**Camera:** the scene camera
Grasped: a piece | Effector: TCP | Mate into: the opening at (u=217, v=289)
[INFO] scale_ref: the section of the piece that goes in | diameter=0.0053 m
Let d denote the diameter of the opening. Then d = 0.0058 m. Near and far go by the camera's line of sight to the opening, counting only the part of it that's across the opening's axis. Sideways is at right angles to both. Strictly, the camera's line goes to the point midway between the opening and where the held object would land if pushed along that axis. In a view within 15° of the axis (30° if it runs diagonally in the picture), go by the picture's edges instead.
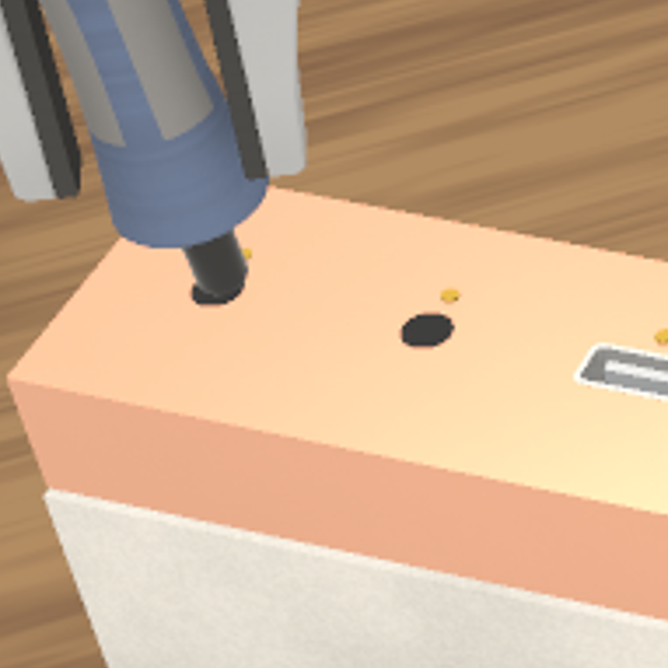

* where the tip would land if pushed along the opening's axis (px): [269, 427]
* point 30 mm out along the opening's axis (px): [151, 72]
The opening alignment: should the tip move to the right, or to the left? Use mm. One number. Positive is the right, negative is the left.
-1
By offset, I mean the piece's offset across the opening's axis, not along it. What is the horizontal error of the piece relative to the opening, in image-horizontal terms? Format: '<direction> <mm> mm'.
right 1 mm
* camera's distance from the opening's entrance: 35.8 cm
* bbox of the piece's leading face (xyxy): [202, 264, 246, 294]
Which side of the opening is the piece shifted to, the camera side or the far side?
The camera side, 24 mm.
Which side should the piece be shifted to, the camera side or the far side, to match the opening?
The far side, 24 mm.
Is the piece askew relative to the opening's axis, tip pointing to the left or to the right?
right
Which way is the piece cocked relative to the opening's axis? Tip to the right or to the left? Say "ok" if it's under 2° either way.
right
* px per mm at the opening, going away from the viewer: 5.8
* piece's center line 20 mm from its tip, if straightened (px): [177, 123]
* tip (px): [224, 279]
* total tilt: 4°
